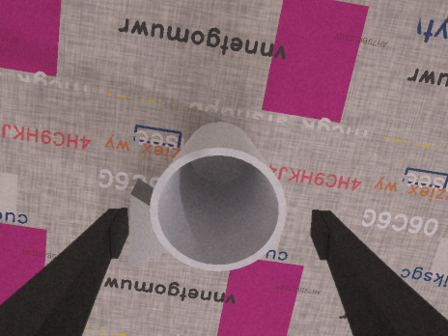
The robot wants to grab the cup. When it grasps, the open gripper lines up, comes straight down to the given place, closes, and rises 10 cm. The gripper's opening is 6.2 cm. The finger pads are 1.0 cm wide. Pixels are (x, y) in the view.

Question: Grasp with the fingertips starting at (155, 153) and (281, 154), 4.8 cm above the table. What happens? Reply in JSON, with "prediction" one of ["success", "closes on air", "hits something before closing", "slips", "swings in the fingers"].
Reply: {"prediction": "success"}
